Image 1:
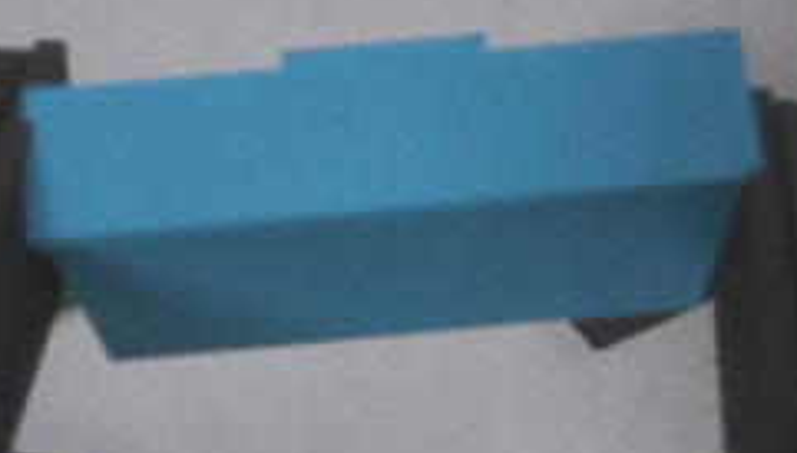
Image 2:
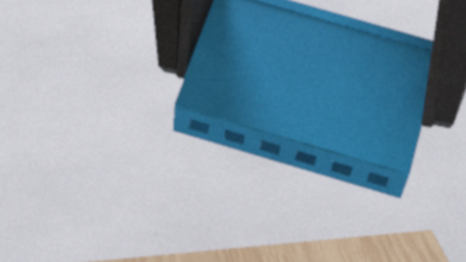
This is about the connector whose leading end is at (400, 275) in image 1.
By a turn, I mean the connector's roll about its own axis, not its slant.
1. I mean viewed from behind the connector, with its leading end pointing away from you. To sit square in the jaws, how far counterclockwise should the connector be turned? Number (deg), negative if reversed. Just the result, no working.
-10
